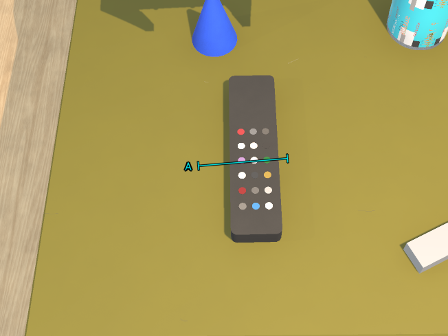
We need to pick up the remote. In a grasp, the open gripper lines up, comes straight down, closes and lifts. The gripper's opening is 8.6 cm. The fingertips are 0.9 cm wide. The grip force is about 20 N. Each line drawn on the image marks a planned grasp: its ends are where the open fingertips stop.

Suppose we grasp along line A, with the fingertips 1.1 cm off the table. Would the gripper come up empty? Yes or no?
No
